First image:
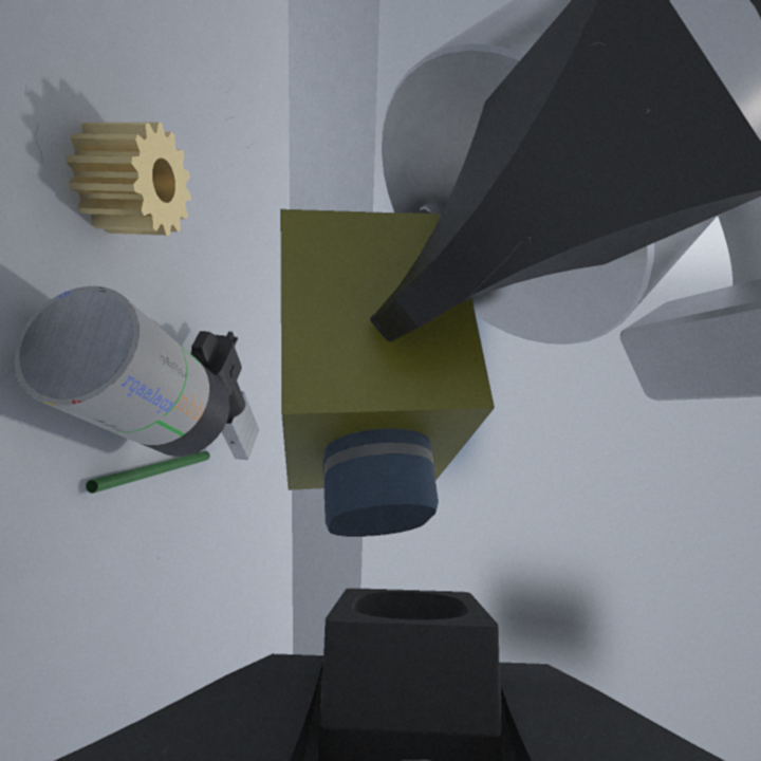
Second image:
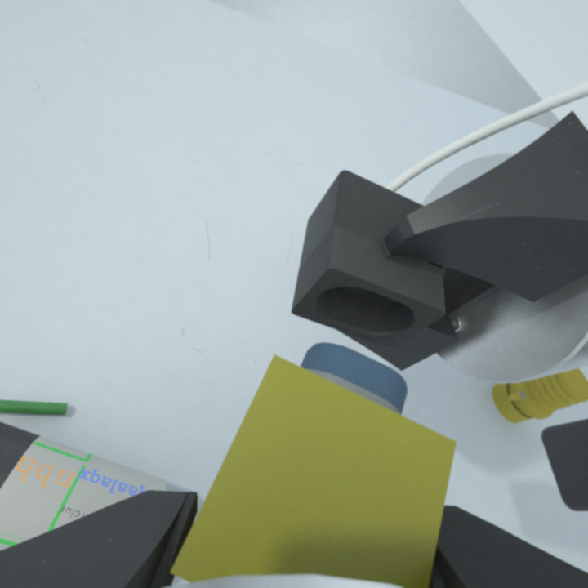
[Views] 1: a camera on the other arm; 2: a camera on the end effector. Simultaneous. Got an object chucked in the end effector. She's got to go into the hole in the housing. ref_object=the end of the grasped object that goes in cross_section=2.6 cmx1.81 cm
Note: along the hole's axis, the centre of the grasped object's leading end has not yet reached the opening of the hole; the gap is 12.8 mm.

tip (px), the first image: (380, 522)
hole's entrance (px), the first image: (409, 603)
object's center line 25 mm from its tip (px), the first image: (368, 388)
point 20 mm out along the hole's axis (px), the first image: (410, 480)
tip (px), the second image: (357, 368)
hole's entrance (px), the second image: (364, 313)
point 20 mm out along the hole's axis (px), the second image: (359, 388)
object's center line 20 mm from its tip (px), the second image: (329, 447)
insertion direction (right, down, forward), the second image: [0.15, -0.82, 0.55]
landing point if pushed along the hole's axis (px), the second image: (360, 323)
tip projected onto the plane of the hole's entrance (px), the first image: (378, 604)
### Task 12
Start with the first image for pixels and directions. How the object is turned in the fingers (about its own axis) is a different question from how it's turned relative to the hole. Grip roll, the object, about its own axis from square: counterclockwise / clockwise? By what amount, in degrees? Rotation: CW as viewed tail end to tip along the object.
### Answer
12° clockwise
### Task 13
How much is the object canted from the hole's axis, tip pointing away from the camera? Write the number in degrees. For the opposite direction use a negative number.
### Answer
-12
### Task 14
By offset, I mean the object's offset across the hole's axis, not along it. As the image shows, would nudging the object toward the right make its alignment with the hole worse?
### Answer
No
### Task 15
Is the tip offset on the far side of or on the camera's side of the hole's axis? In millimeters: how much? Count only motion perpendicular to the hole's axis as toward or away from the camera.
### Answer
1.7 mm to the camera's side
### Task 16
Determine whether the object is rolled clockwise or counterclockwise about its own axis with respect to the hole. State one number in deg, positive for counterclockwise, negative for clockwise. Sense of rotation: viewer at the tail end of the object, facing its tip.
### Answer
10
